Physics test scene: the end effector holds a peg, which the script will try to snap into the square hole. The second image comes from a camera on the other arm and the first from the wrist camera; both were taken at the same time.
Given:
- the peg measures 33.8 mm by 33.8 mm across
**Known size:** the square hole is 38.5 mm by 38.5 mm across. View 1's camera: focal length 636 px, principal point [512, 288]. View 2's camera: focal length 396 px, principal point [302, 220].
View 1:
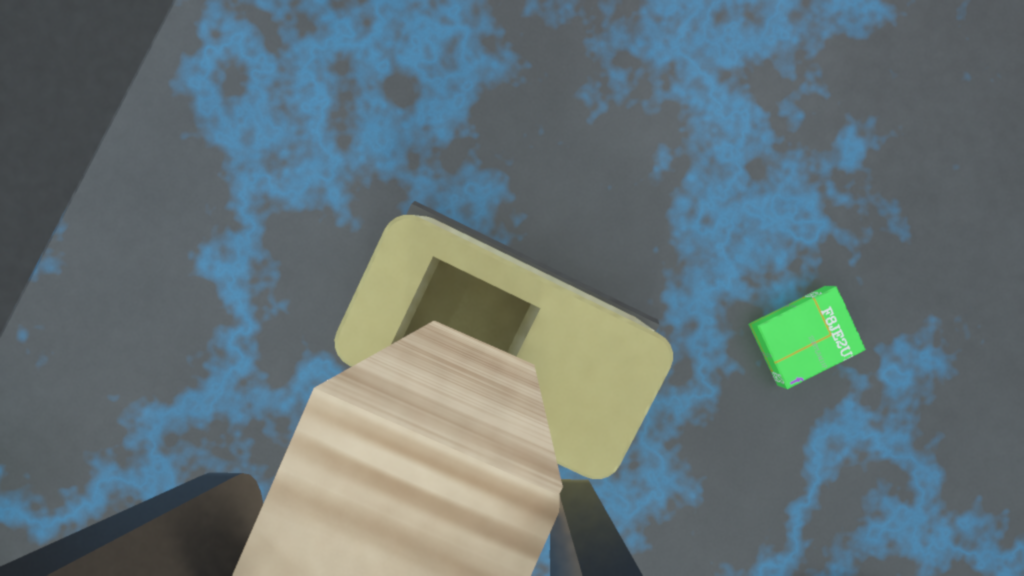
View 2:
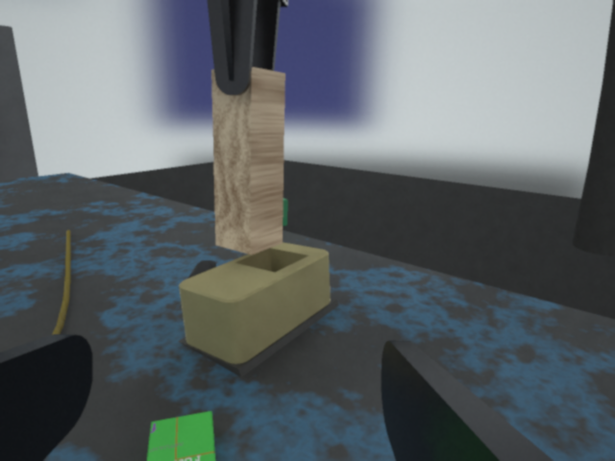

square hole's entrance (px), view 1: [461, 335]
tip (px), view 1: [462, 392]
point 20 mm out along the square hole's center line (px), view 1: [456, 347]
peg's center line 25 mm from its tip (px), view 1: [454, 409]
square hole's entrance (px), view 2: [272, 259]
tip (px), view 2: [249, 244]
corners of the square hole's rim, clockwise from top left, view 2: [234, 262], [269, 247], [309, 255], [275, 272]
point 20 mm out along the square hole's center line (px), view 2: [270, 232]
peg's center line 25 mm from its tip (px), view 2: [249, 210]
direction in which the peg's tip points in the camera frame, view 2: [-0.03, 0.97, 0.24]
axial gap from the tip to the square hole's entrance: 11.5 mm
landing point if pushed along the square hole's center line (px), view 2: [250, 259]
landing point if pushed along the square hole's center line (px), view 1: [464, 383]

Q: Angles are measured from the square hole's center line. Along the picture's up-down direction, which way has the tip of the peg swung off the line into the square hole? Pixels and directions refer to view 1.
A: Downward

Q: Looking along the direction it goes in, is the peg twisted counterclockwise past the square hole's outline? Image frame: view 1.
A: Yes.

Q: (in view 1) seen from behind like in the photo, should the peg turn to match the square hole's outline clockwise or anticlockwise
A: clockwise

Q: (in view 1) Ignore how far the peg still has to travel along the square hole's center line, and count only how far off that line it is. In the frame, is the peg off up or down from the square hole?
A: down

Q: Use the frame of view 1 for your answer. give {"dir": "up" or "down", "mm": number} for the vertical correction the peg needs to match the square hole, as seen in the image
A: {"dir": "up", "mm": 15.9}

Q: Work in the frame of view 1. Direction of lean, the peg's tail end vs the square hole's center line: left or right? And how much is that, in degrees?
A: 1 deg left

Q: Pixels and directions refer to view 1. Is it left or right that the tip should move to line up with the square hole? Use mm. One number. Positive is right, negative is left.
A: -1.0

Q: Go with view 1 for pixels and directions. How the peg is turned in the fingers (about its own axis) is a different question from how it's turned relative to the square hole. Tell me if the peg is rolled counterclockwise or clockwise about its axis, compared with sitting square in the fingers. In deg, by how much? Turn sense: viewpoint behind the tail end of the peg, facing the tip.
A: 23 deg clockwise

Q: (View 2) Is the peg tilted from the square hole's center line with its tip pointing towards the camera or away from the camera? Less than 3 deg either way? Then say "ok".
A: ok
